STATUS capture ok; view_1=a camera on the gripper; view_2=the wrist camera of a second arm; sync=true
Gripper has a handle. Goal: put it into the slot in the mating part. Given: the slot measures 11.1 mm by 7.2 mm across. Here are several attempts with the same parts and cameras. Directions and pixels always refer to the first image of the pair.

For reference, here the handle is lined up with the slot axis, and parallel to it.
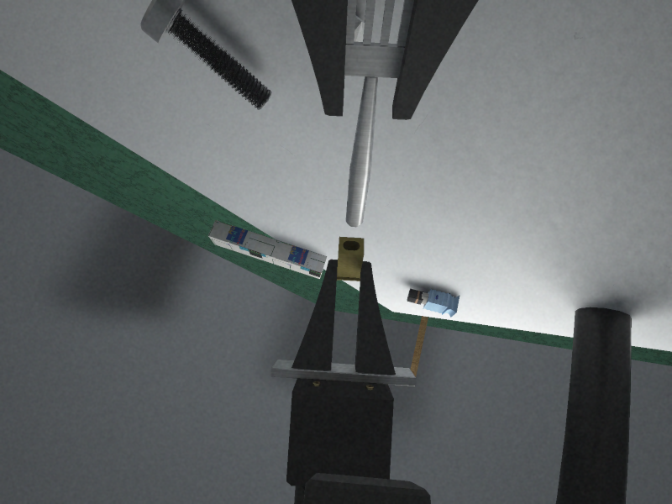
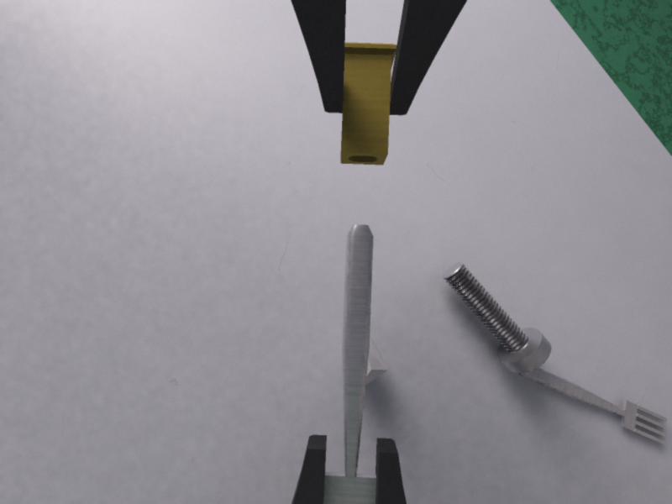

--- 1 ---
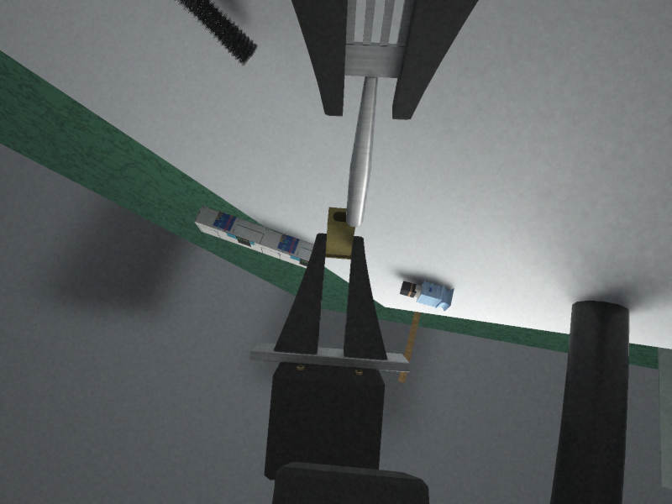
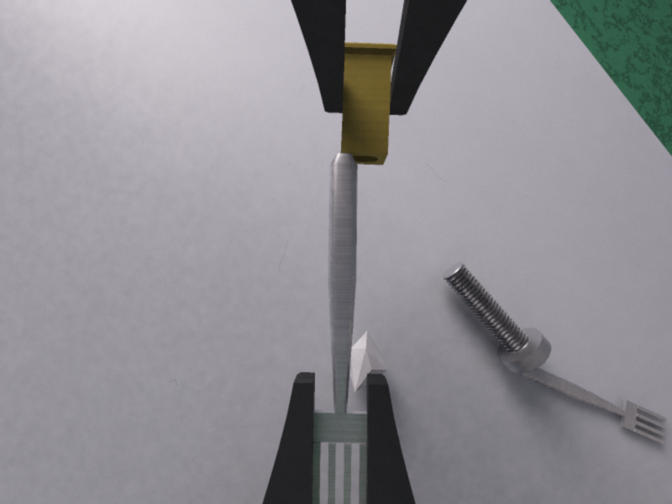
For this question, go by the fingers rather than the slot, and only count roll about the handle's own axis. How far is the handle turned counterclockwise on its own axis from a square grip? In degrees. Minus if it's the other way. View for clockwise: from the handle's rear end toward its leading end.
0
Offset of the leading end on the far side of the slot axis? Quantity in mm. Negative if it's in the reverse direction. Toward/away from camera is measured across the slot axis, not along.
-5
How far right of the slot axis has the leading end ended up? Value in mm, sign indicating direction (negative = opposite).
8
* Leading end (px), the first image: (353, 224)

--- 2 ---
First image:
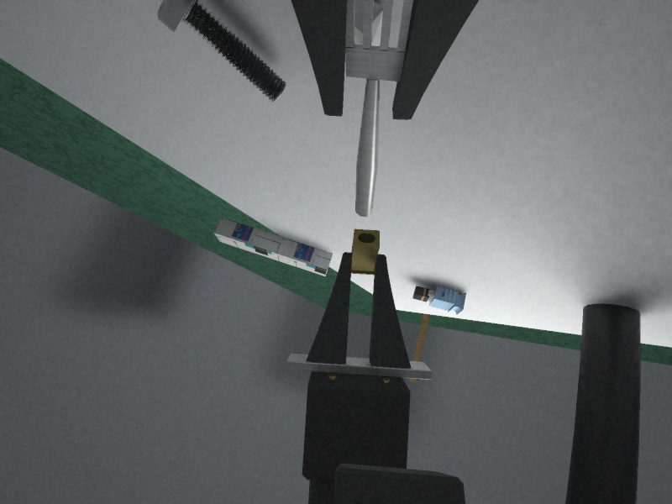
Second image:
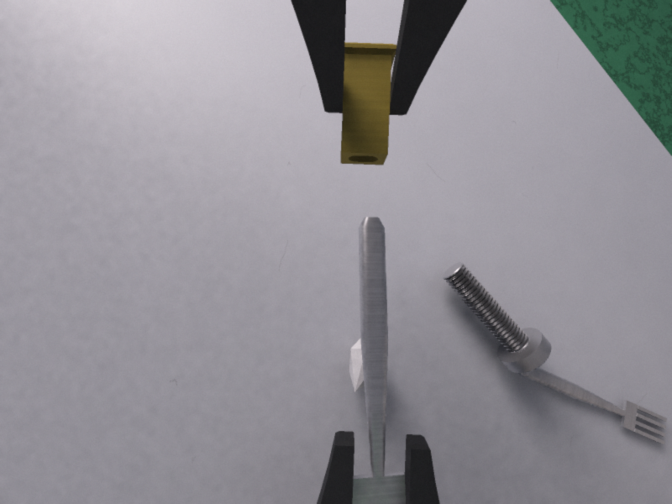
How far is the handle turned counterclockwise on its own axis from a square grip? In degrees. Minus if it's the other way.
-8
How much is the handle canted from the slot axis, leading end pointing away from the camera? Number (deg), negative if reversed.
6
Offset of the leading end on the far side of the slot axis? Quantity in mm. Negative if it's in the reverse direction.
3
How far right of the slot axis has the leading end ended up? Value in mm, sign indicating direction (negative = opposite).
-5
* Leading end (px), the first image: (363, 214)
